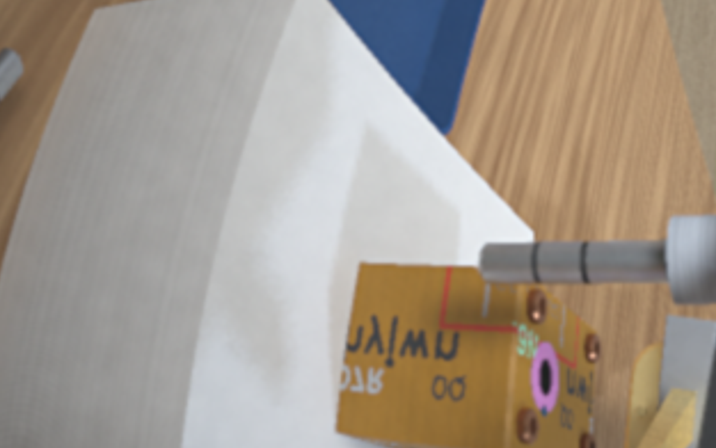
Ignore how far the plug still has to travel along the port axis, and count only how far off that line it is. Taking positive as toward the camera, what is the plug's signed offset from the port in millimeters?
+29 mm
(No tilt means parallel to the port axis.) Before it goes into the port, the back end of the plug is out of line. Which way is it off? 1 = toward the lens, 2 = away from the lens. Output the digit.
2
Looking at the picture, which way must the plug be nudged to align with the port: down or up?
Down
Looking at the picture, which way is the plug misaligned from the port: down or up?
Up
